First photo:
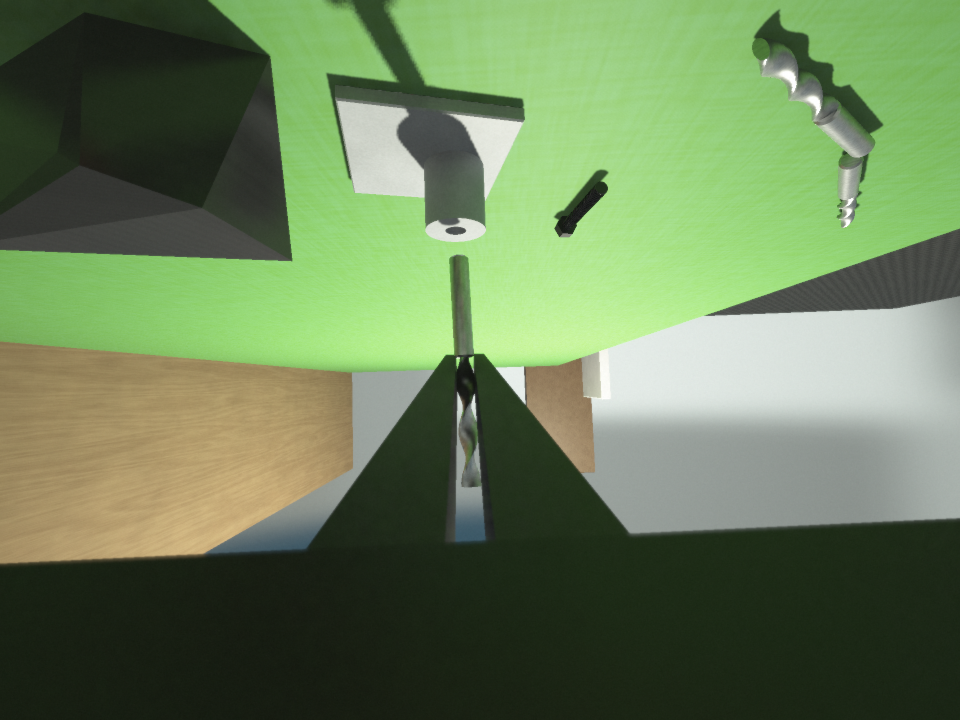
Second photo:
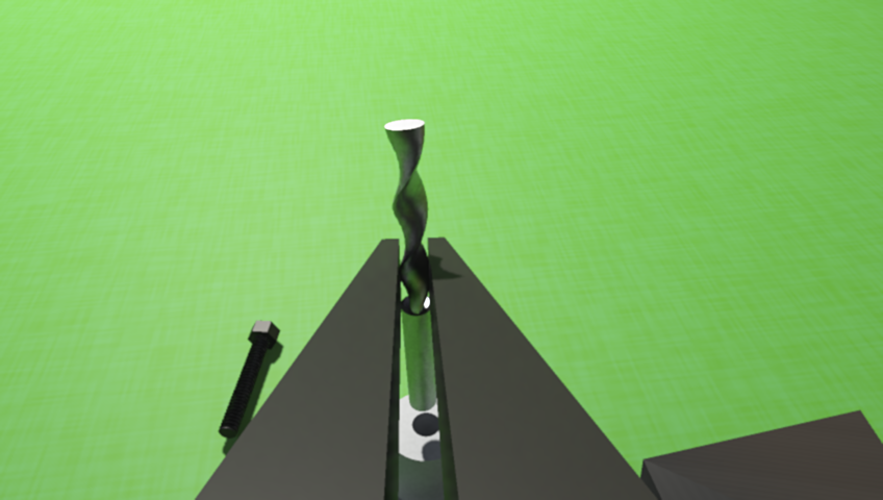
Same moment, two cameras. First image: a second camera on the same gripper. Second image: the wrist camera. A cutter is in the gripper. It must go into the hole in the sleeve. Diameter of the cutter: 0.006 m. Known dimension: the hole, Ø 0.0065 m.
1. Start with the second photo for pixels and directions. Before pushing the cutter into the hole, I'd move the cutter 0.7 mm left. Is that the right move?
Not yet. That move goes the wrong way. Move the cutter 0.7 mm right. Then slide it straight in.
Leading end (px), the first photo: (458, 257)
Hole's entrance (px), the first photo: (455, 230)
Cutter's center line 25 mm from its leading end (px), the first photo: (463, 337)
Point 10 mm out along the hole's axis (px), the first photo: (456, 262)
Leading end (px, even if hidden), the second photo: (422, 401)
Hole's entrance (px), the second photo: (426, 424)
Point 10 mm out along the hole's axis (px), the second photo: (425, 397)
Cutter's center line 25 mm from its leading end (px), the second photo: (417, 324)
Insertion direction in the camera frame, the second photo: [0.00, 0.77, 0.64]
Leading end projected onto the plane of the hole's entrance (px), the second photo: (423, 424)
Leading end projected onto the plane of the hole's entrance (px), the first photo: (457, 230)
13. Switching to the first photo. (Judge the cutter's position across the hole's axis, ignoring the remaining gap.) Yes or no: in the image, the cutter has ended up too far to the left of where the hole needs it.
No
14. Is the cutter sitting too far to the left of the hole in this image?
No
